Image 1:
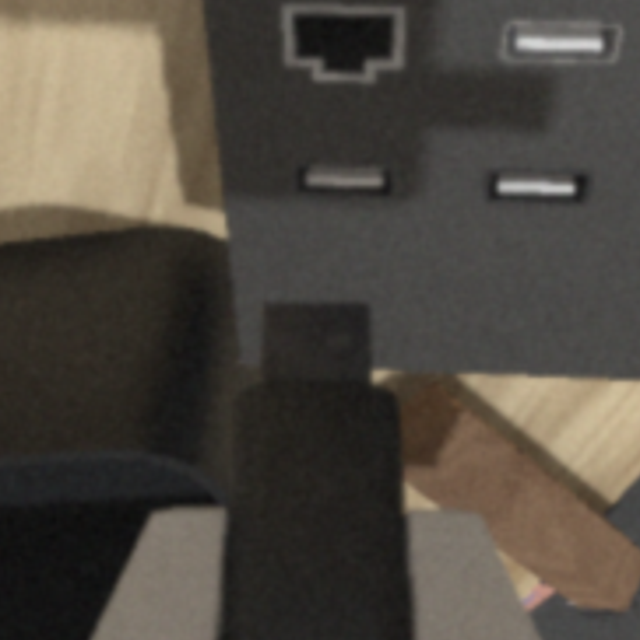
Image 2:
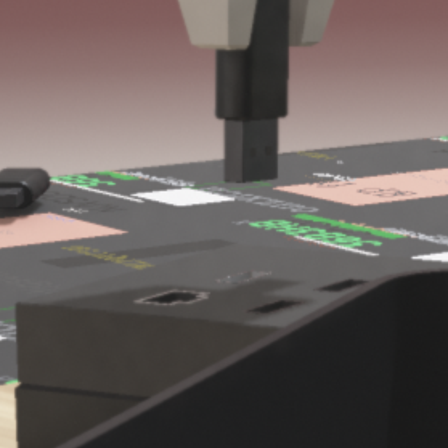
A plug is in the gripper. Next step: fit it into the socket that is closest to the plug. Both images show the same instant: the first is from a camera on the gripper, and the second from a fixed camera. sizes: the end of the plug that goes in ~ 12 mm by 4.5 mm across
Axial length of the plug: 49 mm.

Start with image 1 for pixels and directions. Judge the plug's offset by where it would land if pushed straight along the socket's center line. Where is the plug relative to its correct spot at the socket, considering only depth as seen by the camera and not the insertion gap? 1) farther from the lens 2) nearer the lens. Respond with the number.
2
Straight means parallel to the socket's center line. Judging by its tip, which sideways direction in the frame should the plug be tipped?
Right
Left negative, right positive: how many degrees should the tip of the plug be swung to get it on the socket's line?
3.7°
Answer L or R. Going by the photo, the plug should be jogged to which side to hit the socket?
R
